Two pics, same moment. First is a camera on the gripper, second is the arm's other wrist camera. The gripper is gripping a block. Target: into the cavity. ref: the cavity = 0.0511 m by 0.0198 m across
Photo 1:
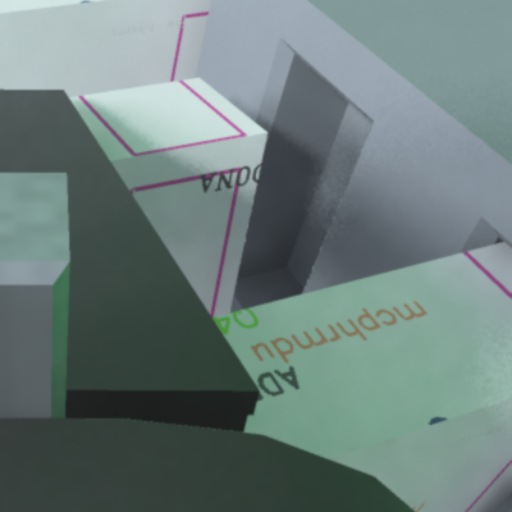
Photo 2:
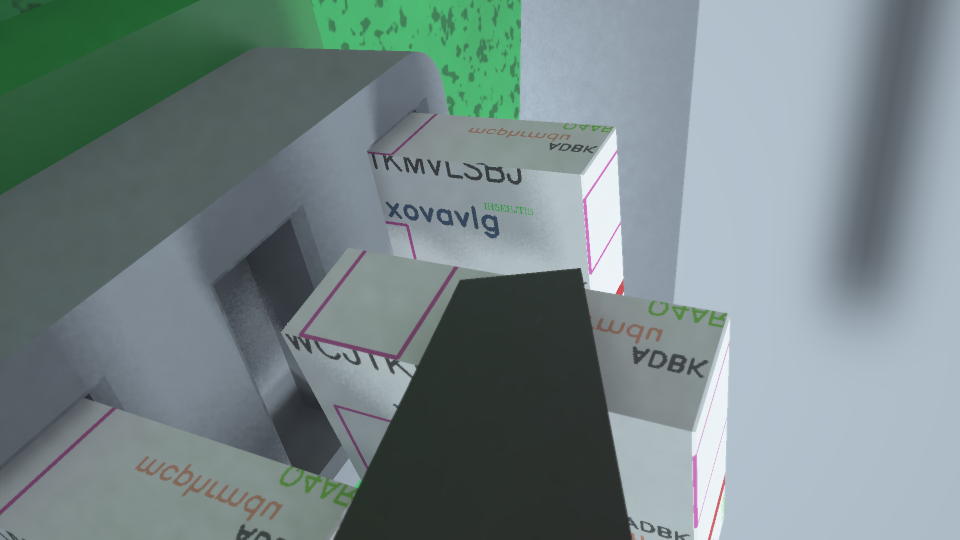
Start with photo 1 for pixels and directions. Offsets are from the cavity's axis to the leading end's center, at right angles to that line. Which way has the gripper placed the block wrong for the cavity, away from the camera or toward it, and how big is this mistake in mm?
Toward the camera, 1.4 mm.
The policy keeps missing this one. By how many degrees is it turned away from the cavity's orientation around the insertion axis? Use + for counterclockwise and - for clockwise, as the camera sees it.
7°
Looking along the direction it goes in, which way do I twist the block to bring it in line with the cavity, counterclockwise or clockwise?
Twist it 7° clockwise.
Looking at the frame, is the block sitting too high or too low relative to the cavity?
Too low
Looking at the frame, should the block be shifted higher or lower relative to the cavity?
Higher
